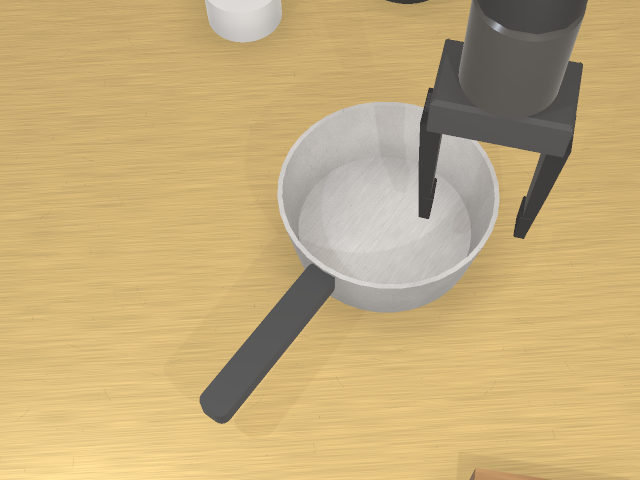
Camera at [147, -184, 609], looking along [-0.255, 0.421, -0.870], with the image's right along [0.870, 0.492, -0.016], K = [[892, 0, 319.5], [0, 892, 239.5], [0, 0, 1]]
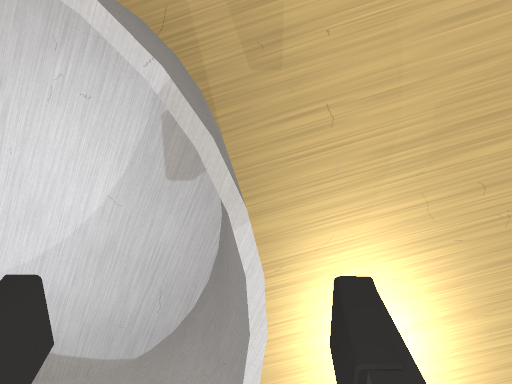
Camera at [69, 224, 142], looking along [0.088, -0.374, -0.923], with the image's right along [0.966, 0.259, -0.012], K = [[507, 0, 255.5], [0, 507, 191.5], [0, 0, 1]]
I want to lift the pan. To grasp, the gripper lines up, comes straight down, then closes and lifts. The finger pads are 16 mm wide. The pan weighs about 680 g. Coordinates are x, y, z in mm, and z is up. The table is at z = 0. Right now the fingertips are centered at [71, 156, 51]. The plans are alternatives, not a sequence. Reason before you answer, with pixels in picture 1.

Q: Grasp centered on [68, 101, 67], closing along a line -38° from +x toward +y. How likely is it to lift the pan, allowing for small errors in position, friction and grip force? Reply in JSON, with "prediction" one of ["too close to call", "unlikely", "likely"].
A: Open fingertips: [418, 228] and [457, 301]
Their height above the table: 67 mm
Way in: clear.
Between the pads: nothing. They close 8 mm short of it.
Answer: {"prediction": "unlikely"}

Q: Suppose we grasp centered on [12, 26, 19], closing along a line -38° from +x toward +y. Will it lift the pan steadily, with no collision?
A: Open fingertips: [297, 307] and [329, 380]
Their height above the table: 19 mm
Way in: a finger hits the pan at [306, 280].
Answer: No
